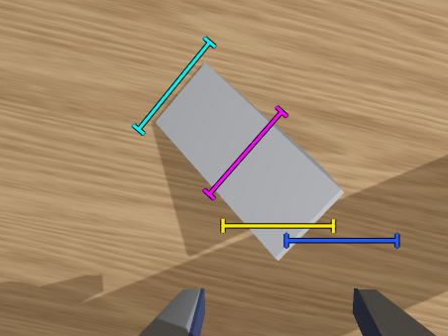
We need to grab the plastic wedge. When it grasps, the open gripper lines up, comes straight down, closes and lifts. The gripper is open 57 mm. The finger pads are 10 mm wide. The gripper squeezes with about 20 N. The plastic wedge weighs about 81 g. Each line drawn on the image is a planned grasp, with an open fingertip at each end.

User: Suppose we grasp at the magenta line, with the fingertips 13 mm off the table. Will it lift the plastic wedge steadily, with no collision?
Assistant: Yes.
